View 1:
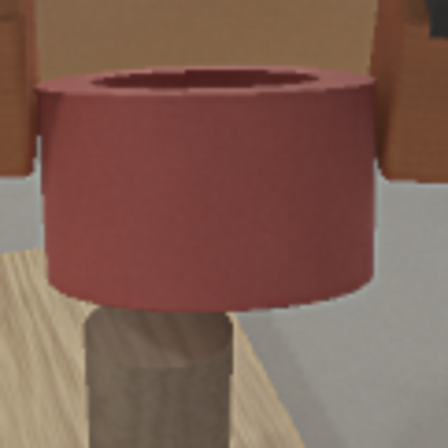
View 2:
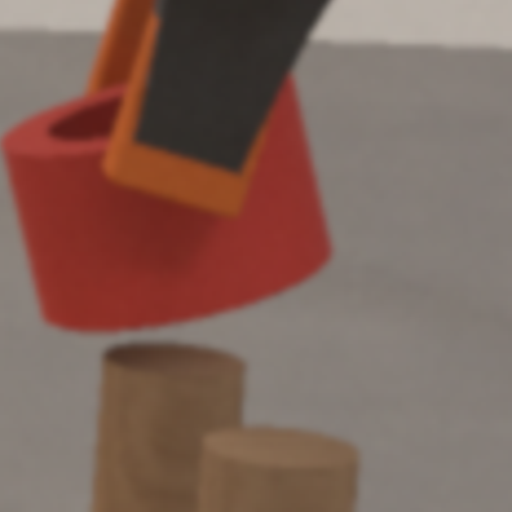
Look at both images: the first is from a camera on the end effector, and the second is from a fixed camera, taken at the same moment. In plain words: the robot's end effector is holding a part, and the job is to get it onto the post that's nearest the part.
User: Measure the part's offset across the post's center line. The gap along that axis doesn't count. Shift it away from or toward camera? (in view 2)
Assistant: Toward
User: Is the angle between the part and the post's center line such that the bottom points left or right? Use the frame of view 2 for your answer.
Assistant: Right
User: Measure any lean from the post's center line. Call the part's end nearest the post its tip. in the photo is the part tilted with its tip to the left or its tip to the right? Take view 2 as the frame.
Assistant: right
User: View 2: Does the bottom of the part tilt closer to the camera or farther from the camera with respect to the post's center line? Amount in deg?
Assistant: Farther, 3 degrees
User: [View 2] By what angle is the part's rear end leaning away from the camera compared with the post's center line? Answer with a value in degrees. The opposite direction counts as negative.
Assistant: -3
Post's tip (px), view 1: (158,327)
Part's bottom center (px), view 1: (210,273)
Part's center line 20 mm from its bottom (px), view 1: (205,82)
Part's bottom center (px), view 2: (187,283)
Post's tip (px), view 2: (174,359)
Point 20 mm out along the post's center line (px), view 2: (187,181)
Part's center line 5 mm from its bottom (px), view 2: (177,240)
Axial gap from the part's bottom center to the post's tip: 7.4 mm
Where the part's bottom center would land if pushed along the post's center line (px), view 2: (182,348)
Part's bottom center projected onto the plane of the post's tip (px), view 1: (209,333)
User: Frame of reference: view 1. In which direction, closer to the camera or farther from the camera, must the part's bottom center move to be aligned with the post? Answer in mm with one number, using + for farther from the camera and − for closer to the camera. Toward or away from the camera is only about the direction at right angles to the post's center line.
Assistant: 1.2
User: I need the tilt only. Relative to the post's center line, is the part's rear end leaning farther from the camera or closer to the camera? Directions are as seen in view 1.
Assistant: Farther
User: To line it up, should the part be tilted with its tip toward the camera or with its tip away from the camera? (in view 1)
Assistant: Tilt it 17° with its tip away from the camera.
